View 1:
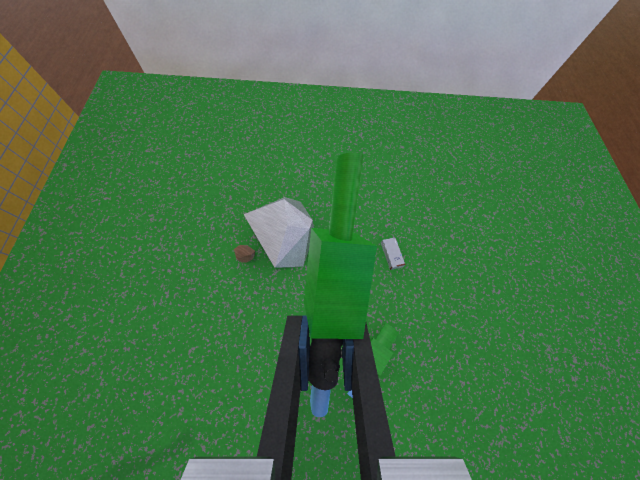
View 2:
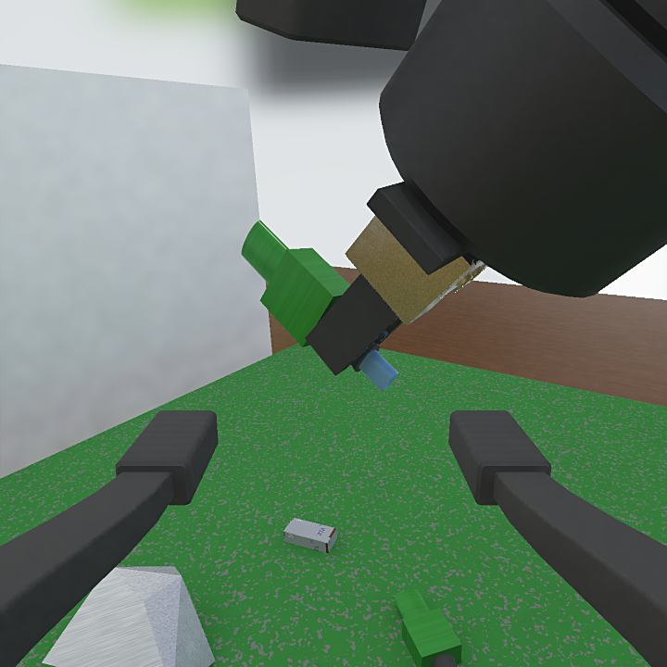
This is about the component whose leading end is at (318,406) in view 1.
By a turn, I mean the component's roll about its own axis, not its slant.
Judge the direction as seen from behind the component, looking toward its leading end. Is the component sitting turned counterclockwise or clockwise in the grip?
Counterclockwise

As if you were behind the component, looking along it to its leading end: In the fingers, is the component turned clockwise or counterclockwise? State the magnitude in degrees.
9.2° counterclockwise

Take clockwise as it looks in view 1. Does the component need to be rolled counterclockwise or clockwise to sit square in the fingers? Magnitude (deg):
9.2° clockwise

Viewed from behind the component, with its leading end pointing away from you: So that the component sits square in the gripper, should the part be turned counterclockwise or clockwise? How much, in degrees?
9.2° clockwise
